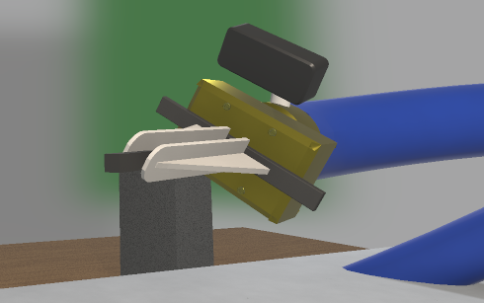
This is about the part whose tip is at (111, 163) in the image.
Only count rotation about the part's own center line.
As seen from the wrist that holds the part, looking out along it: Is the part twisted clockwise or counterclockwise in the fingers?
clockwise
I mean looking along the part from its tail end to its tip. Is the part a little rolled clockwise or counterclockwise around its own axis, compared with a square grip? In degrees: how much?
clockwise, 31 deg
